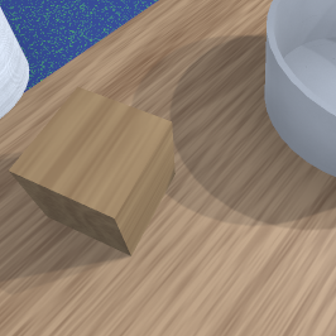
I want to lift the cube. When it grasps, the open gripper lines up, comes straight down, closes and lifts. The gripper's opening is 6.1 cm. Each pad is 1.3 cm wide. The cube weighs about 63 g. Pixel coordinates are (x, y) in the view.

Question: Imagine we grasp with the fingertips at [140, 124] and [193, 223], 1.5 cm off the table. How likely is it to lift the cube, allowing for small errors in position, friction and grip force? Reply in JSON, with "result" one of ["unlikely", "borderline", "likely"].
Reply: {"result": "unlikely"}
